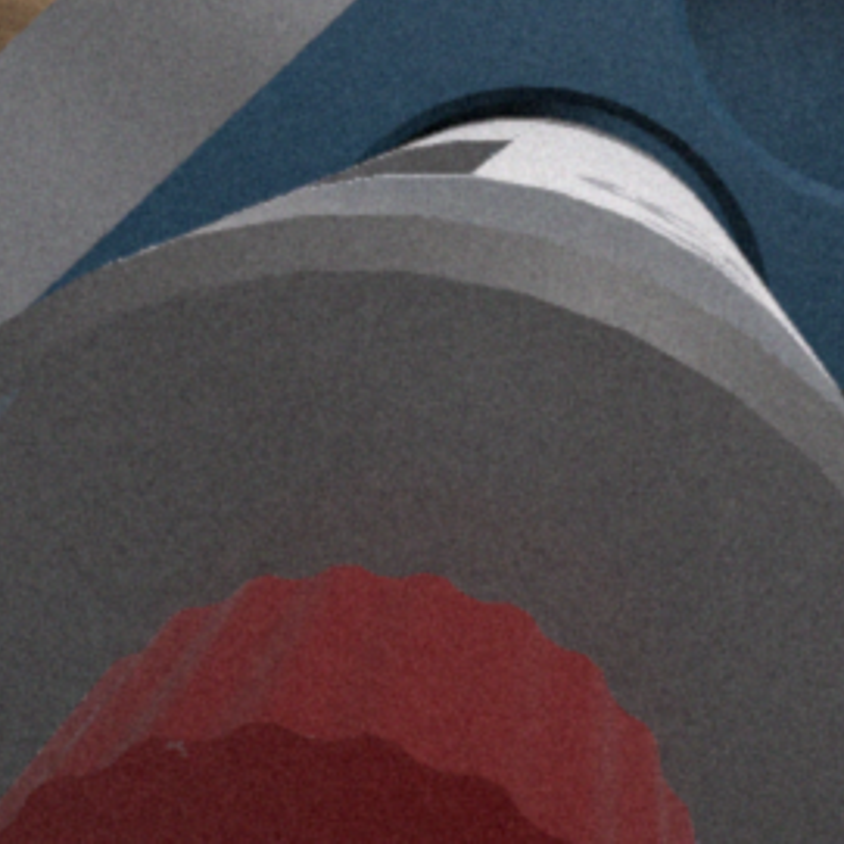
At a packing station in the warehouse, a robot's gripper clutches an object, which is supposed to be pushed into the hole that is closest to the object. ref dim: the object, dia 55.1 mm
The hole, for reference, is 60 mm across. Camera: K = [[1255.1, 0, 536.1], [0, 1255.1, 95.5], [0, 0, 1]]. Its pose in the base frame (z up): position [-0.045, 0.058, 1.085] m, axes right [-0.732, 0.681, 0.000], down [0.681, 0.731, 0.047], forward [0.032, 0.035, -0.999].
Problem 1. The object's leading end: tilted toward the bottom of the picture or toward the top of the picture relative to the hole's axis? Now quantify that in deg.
down, 1.4°
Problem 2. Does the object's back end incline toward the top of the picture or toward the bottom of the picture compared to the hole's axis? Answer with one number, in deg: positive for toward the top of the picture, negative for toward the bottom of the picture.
1.4
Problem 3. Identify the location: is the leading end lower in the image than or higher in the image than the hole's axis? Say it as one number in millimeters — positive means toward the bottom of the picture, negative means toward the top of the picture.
-1.1
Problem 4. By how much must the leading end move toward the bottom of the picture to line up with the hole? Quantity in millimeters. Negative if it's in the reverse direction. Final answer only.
1.1
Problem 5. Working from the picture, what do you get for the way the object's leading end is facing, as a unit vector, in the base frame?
[-0.02, 0.06, -1.00]
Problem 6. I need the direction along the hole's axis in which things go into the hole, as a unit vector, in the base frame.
[0.00, 0.00, -1.00]
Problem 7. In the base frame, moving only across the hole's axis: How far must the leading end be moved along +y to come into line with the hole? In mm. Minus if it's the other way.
1.3
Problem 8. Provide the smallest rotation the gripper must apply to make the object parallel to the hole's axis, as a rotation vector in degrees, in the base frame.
[-3, -1, 0]
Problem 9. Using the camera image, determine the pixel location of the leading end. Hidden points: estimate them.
(525, 339)
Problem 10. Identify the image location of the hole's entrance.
(530, 327)
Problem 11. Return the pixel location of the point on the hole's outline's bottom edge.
(530, 550)
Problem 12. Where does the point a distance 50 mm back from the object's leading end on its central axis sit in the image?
(487, 468)
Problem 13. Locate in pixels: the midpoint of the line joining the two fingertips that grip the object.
(486, 408)
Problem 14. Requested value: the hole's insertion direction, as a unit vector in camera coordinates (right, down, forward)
[0.00, -0.05, 1.00]
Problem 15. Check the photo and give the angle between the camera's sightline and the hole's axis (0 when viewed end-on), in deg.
13.2°
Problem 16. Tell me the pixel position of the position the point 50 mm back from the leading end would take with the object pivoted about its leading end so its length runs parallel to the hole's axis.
(519, 484)
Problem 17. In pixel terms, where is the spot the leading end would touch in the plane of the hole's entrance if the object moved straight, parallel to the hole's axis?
(526, 319)
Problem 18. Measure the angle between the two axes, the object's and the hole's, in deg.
3.4°
